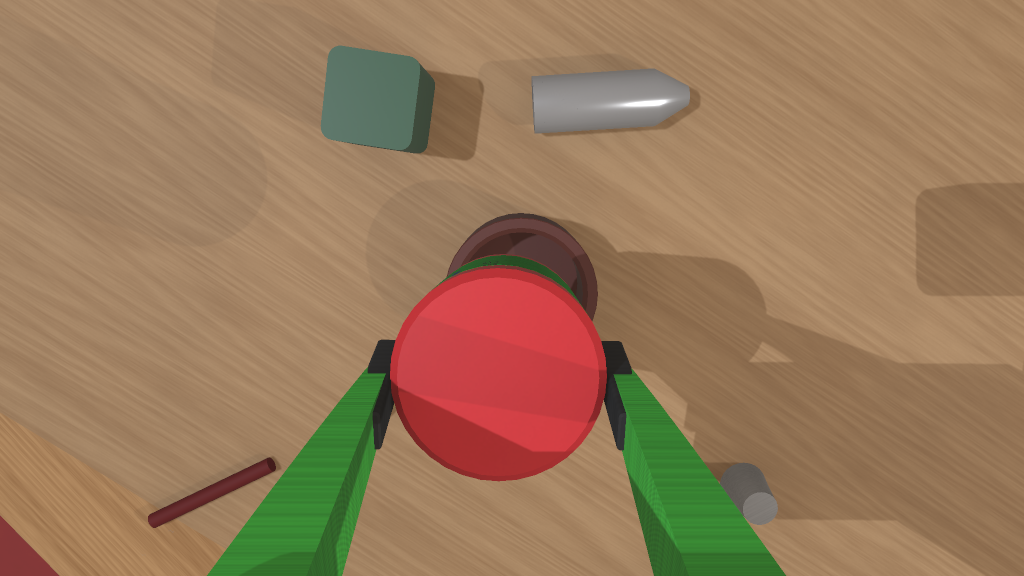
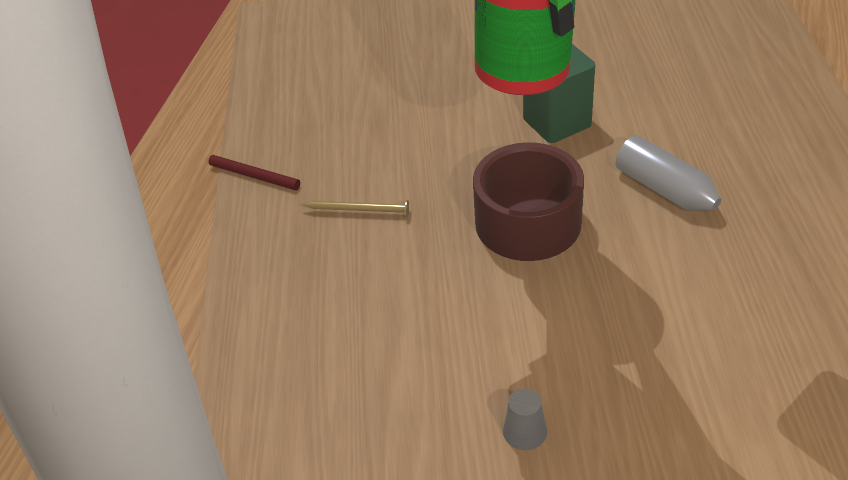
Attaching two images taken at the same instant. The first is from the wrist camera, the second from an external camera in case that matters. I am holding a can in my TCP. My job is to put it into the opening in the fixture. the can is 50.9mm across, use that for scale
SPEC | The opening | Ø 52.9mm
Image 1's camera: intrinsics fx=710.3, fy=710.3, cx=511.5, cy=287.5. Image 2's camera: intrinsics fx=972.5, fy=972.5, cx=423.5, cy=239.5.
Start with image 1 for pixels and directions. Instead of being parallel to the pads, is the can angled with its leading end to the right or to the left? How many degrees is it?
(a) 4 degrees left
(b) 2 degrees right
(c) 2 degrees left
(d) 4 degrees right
b
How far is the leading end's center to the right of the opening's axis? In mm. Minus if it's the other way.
-5.6
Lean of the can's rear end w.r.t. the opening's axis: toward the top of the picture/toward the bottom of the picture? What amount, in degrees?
Up, 3 degrees
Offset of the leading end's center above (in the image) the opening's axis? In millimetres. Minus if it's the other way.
0.4
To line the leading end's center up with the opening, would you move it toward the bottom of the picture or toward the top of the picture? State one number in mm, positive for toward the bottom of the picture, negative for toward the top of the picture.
0.4
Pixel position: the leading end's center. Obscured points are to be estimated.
(504, 332)
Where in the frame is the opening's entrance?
(521, 294)
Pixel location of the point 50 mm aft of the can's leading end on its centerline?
(499, 365)
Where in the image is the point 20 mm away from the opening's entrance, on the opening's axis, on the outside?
(521, 303)
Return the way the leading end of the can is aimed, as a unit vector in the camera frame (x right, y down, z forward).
[0.01, -0.10, 0.99]
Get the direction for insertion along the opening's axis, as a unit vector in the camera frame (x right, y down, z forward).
[0.01, -0.16, 0.99]
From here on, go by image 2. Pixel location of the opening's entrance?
(528, 178)
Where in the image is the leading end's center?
(521, 69)
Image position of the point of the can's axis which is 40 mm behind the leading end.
(524, 3)
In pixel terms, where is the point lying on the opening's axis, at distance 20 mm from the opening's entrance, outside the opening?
(528, 152)
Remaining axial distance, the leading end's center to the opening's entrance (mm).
75.1 mm
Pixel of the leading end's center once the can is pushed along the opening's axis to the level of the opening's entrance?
(522, 173)
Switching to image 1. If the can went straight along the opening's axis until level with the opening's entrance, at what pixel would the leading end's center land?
(508, 293)
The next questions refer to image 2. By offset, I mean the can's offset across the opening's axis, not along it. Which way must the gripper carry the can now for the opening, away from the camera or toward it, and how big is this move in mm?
Toward the camera, 4.4 mm.
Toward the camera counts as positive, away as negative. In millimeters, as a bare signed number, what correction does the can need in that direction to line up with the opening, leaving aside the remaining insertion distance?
4.4
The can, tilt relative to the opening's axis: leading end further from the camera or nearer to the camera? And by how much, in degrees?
Nearer, 2 degrees
